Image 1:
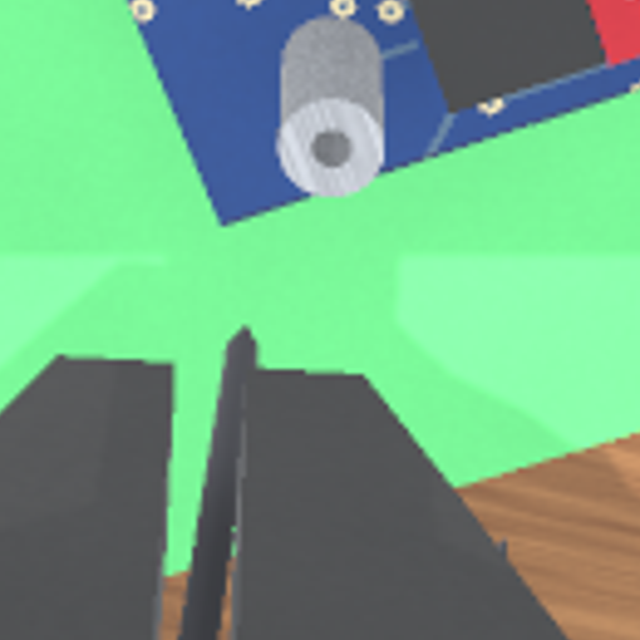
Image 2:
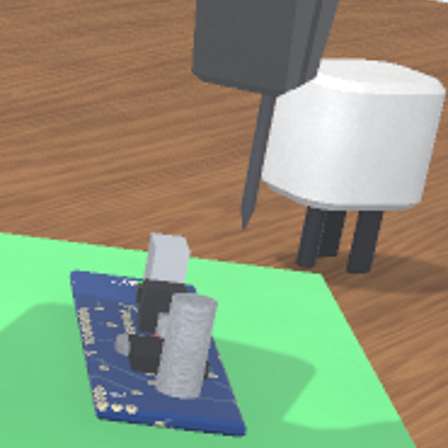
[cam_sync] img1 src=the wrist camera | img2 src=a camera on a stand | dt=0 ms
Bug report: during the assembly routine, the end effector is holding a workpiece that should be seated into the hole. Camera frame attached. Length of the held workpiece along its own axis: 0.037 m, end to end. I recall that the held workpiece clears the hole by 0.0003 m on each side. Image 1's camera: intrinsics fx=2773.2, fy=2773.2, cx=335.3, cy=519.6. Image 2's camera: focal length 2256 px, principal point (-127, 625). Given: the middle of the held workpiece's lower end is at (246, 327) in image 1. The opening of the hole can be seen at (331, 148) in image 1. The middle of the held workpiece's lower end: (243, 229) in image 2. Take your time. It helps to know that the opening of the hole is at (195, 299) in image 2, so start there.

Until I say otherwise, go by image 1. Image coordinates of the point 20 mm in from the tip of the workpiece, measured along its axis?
(218, 507)
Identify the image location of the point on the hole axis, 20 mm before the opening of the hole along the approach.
(331, 299)
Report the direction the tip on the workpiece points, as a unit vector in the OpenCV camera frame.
[0.04, -0.52, 0.86]
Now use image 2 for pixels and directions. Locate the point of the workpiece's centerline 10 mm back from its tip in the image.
(257, 156)
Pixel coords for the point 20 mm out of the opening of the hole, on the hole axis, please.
(222, 158)
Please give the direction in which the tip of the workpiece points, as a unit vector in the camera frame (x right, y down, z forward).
[-0.10, 0.88, 0.46]
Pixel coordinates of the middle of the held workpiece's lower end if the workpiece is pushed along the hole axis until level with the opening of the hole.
(226, 316)
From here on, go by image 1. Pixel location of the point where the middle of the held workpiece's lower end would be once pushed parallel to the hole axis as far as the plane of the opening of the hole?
(251, 234)
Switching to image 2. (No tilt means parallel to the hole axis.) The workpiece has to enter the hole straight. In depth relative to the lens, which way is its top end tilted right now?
Toward the lens
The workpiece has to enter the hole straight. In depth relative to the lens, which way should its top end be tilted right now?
Away from the lens
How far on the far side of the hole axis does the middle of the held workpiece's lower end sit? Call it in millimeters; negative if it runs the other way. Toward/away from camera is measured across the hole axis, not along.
-6
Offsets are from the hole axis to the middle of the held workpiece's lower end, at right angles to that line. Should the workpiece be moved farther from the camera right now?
Yes
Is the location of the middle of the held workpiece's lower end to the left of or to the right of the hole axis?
Right
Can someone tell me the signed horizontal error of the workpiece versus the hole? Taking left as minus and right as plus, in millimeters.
+5 mm
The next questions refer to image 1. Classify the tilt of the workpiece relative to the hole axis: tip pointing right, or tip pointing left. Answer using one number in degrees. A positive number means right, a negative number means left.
3
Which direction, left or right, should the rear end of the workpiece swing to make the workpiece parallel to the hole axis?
Right
